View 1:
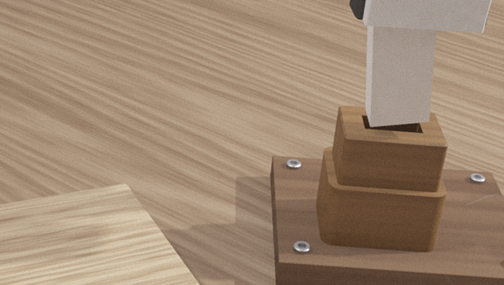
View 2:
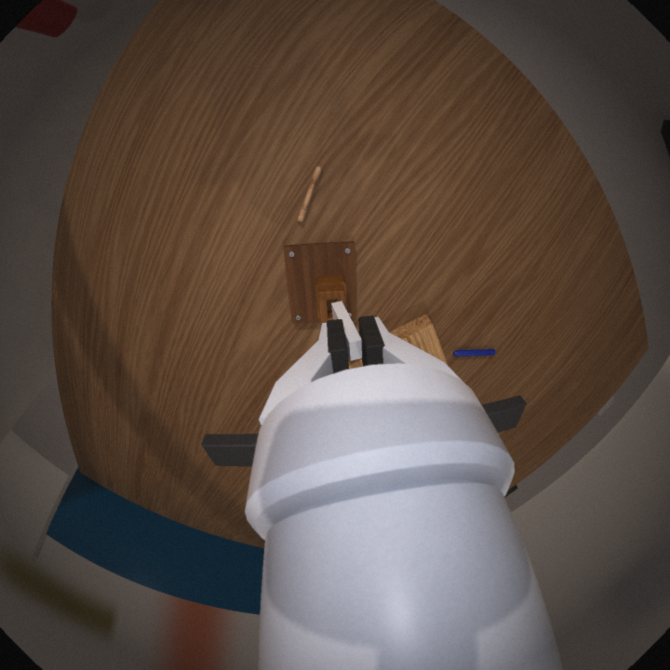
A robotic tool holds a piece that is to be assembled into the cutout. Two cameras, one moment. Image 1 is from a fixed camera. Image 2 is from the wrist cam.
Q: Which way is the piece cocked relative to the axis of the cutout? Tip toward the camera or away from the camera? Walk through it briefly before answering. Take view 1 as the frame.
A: If it were straight, the piece would be seen about 65° from end-on
It's seen about 52° from end-on
Its rear end leans 65 - 52 = 13° toward the camera, so its tip points away from the camera
=> Away

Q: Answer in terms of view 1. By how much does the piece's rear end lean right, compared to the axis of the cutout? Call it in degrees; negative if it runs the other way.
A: -6

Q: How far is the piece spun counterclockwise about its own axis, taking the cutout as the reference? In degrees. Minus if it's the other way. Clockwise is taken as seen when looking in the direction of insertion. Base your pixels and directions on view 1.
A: +4

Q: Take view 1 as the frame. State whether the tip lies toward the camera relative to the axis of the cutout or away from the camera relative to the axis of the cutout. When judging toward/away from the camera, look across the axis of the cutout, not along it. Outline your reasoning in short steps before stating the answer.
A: View 1: tip at x=397, y=115, cutout at x=392, y=124
View 2: tip at x=337, y=310, cutout at x=332, y=308
Let g be the gap along the axis, d the offset away from view 1's camera, and s the offset to the right in view 1
s ≈ 0.7 mm
In view 1 it looks 2.2 mm out along the axis: 0.9 g + 0.43 d = 2.2
In view 2 it looks 3.0 mm across the axis (right is positive): -0.97 d + 0.26 s = 3.0
Solving: g = 3.8 mm, d = -2.9 mm
=> Toward
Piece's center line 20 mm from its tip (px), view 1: x=400, y=41
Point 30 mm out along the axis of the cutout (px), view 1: x=414, y=1
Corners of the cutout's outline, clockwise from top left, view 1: x=361, y=115, x=418, y=119, x=423, y=133, x=364, y=128
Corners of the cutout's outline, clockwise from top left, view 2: x=326, y=299, x=337, y=298, x=338, y=317, x=327, y=318
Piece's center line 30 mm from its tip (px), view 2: x=350, y=339
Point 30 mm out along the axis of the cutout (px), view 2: x=334, y=331
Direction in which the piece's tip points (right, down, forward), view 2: [-0.25, -0.60, 0.76]
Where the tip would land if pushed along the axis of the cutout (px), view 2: x=336, y=308
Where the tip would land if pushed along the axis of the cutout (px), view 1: x=394, y=130
